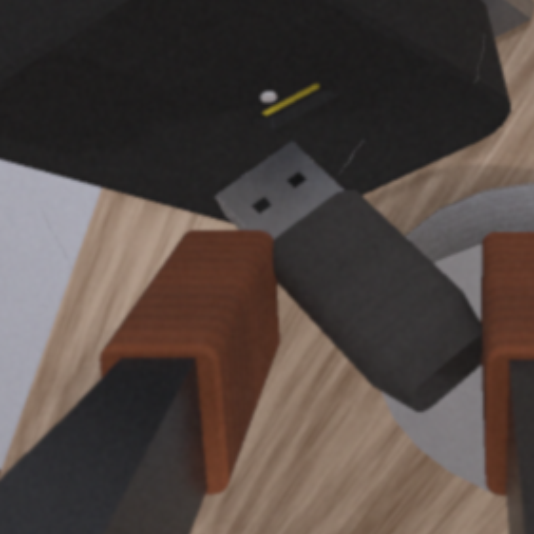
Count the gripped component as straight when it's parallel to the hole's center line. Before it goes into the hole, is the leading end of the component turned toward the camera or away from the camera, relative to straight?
away
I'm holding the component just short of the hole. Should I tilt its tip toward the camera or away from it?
Toward the camera.
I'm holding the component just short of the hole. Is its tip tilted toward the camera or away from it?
Away from the camera.
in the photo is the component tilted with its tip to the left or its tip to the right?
left
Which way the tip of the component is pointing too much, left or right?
It points too much to the left.
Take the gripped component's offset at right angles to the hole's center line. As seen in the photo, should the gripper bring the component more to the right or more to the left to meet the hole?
It should bring it more to the right.
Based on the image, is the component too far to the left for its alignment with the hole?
Yes
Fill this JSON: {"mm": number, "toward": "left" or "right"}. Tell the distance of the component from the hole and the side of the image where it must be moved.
{"mm": 6, "toward": "right"}
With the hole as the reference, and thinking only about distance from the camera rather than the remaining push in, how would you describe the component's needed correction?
Further from the camera
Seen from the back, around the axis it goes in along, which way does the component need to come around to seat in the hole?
Counterclockwise
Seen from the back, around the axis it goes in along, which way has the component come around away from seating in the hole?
Clockwise
